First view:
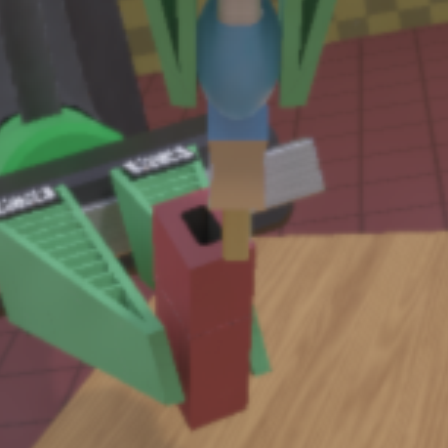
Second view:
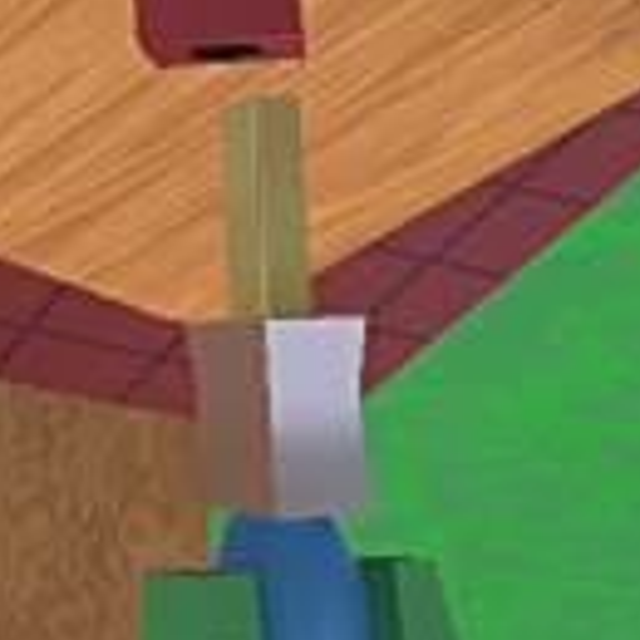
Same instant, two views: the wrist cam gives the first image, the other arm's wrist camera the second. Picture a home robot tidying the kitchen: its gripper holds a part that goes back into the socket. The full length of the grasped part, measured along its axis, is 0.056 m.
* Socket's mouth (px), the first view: (203, 225)
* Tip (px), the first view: (235, 242)
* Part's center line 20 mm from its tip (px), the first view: (236, 143)
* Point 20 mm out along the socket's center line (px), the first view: (203, 127)
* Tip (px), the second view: (258, 101)
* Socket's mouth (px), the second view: (225, 52)
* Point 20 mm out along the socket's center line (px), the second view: (246, 350)
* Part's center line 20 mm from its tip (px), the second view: (274, 387)
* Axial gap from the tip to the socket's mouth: 2.8 mm
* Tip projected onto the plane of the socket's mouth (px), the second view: (255, 62)
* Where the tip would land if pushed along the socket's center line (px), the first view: (235, 255)
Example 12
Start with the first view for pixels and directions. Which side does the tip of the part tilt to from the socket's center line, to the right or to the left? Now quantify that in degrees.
1 deg right
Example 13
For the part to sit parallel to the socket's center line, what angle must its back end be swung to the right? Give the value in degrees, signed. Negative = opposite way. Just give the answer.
1
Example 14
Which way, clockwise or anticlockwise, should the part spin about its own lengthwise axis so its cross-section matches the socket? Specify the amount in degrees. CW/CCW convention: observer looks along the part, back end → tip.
26 deg anticlockwise
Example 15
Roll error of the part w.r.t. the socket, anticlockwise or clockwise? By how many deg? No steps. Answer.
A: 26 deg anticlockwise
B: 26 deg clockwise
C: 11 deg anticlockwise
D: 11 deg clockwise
B
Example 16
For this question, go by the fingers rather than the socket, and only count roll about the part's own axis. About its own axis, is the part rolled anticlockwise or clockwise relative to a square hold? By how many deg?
0 deg
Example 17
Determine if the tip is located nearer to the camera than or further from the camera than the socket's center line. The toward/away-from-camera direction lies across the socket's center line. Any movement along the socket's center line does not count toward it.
Nearer
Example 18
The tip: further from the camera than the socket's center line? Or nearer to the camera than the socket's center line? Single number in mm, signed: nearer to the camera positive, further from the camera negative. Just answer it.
5.8
